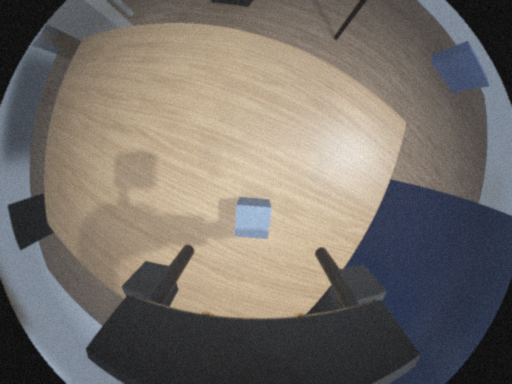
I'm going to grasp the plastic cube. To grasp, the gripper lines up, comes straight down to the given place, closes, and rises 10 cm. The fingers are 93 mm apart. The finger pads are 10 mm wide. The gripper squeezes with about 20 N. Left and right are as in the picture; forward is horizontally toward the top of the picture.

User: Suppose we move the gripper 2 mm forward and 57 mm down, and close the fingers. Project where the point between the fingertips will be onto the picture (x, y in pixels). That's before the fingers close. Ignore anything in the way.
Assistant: (255, 222)

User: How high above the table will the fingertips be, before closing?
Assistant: 22 mm

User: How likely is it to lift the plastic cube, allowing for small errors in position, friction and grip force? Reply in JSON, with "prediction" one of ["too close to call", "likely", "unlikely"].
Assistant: {"prediction": "likely"}
